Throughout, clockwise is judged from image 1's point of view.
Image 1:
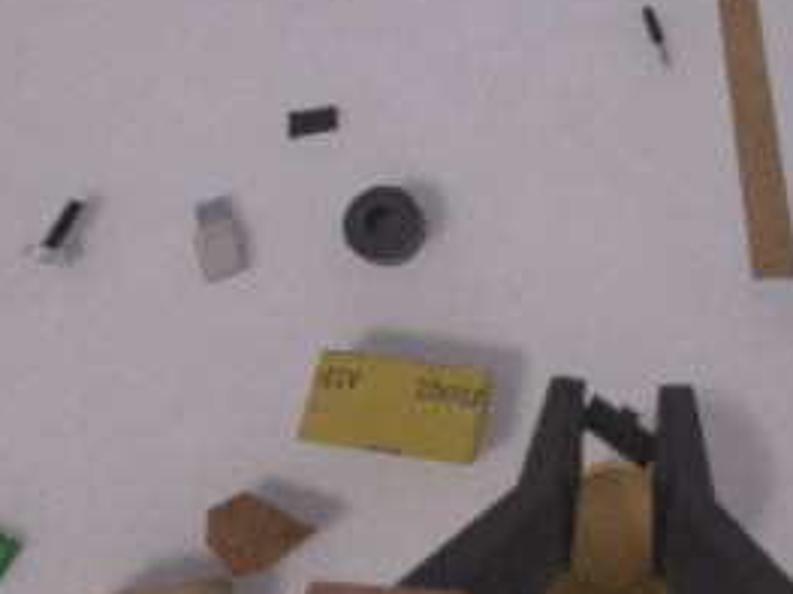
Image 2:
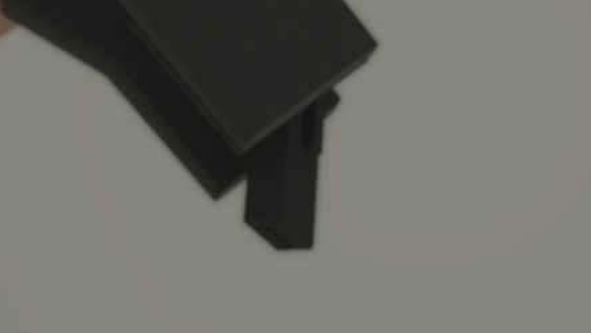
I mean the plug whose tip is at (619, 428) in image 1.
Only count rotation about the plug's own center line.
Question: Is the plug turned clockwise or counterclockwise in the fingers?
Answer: Clockwise
